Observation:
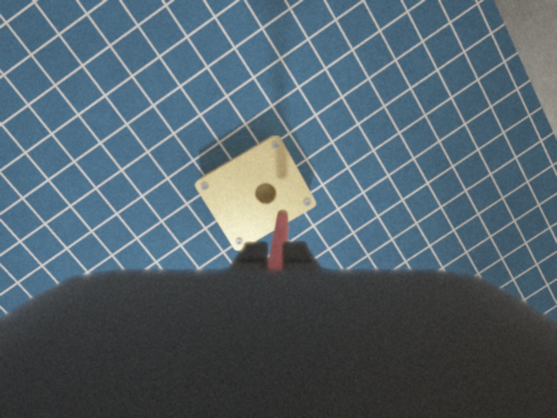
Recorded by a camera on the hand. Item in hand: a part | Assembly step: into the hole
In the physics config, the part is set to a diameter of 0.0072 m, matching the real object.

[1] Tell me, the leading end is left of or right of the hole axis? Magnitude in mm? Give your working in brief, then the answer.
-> Leading end at (282, 214), hole at (265, 193)
Gap along the axis ≈ 32.1 mm
Pushed straight in, it lands at (277, 205)
Its miss has a component of 12.2 px right
Scale that way ≈ 1.43 px/mm
Offset = 12.2 / 1.43 = 8.5 mm
Answer: right, 8.5 mm
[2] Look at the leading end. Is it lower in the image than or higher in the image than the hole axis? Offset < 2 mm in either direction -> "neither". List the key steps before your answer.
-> Leading end at (282, 214), hole at (265, 193)
Gap along the axis ≈ 32.1 mm
Pushed straight in, it lands at (277, 205)
Its miss has a component of 11.6 px down in the image
Scale that way ≈ 1.42 px/mm
Offset = 11.6 / 1.42 = 8.2 mm
Answer: lower
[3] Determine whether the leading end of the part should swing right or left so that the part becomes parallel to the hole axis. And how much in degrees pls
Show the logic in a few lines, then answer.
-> Leading end at (282, 214)
50 mm back along its center line: (280, 235)
If it were straight, that would be at (293, 237)
The difference has a component of 13.2 px left
At about 2.09 px/mm, that's 13.2 / 2.09 = 6.3 mm
Its back end leans asin(6.3 / 50) = 7° that way, so its leading end points right
Answer: left, 7°
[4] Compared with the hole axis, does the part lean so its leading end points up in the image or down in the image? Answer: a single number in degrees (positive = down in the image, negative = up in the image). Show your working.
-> Leading end at (282, 214)
50 mm back along its center line: (280, 235)
If it were straight, that would be at (293, 237)
The difference has a component of 1.3 px up in the image
At about 2.03 px/mm, that's 1.3 / 2.03 = 0.6 mm
Its back end leans asin(0.6 / 50) = 1° that way, so its leading end points down in the image
Answer: 1
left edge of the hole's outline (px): (255, 193)
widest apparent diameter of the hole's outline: 20 px
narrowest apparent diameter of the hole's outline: 20 px
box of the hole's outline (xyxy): [255, 183, 275, 203]
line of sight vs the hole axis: 9°
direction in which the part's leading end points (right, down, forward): [0.04, -0.20, 0.98]
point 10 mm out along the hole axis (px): (266, 196)
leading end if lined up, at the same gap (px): (268, 201)
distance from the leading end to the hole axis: 11.8 mm
